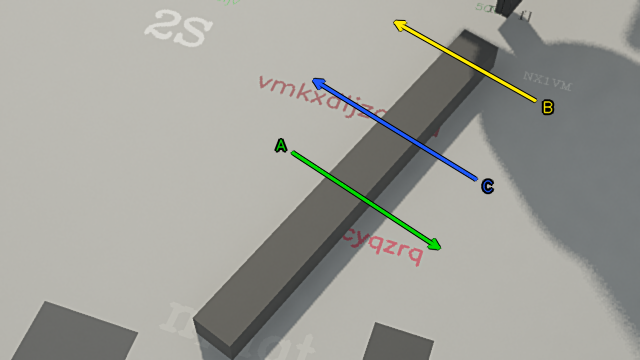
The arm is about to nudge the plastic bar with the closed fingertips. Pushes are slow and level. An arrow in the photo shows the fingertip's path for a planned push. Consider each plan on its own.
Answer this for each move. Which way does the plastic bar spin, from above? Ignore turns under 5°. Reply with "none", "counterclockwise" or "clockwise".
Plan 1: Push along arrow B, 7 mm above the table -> counterclockwise
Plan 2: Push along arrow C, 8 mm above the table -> counterclockwise
